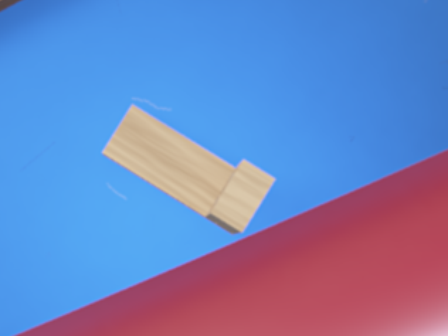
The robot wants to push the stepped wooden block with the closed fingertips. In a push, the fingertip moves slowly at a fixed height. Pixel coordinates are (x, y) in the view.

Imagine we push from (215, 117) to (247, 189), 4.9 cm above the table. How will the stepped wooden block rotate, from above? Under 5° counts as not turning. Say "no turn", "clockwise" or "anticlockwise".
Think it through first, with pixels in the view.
In the view, it goes mostly down.
The center of mass is at (206, 182). Projected to the push's height, it's at (208, 178).
The push's line passes right of the center of mass.
Pushing down, right of the center of mass, turns it clockwise.
Answer: clockwise
